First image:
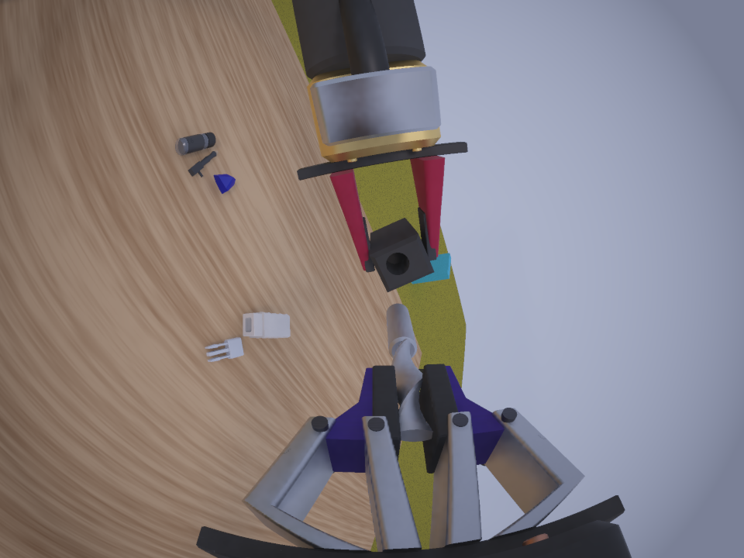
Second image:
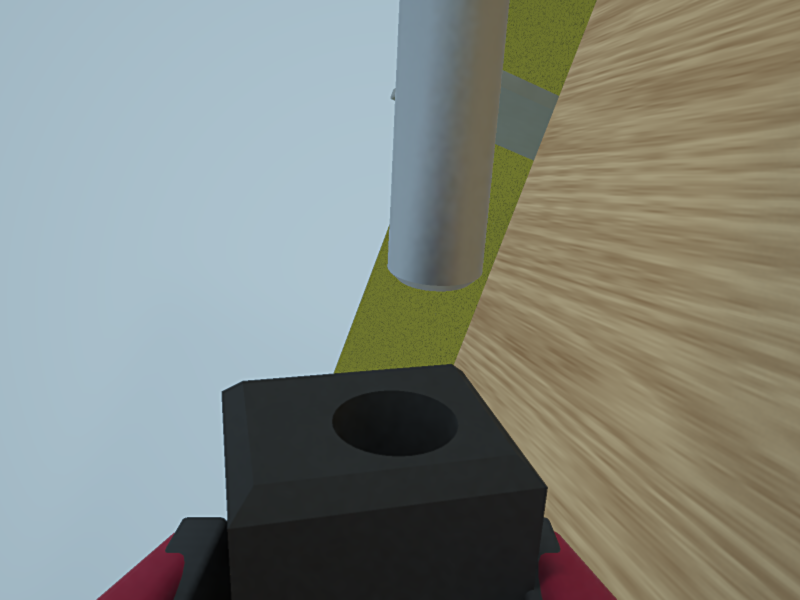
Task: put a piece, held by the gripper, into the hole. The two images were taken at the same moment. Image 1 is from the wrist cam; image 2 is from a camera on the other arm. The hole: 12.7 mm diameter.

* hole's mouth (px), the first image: [397, 264]
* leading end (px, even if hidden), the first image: [397, 312]
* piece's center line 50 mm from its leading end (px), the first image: [405, 364]
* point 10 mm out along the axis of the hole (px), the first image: [399, 269]
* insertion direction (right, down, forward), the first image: [0.00, -0.33, 0.94]
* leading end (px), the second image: [434, 277]
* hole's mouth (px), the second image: [395, 420]
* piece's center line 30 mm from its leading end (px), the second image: [451, 31]
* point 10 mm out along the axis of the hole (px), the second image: [399, 329]
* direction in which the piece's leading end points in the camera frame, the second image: [-0.05, 0.92, 0.39]
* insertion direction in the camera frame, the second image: [-0.04, 0.93, 0.36]
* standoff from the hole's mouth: 6.6 mm
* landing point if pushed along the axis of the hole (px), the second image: [431, 323]
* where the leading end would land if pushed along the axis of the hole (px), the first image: [396, 307]
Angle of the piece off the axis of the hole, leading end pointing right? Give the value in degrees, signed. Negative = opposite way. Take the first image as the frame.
0
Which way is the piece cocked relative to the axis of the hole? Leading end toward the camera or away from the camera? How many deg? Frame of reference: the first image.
away, 2 deg
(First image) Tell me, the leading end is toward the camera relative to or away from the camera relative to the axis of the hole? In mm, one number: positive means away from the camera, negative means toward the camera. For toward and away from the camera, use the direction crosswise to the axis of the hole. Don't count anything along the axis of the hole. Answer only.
25.2
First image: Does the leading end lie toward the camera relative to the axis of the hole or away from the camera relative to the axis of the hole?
away
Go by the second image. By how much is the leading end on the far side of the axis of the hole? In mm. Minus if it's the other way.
25.6
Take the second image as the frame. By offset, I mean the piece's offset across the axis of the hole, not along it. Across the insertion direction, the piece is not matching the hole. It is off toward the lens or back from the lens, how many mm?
Back from the lens, 25.6 mm.
